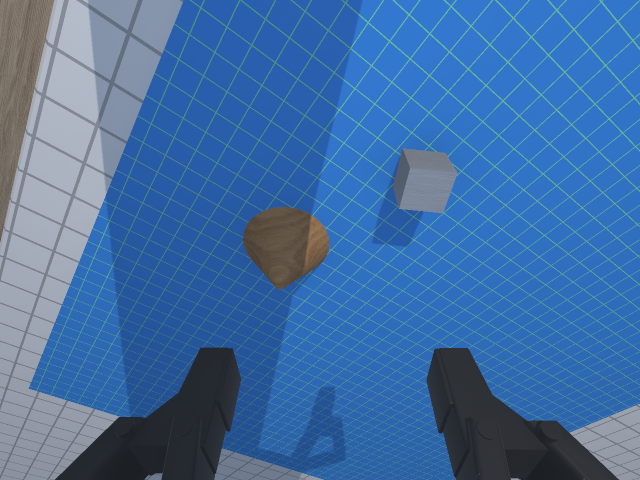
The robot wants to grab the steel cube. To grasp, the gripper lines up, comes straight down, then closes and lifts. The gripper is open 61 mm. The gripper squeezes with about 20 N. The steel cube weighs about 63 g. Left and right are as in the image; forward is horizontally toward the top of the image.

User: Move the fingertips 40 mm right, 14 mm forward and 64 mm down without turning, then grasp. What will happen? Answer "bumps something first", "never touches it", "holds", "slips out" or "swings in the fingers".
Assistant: never touches it
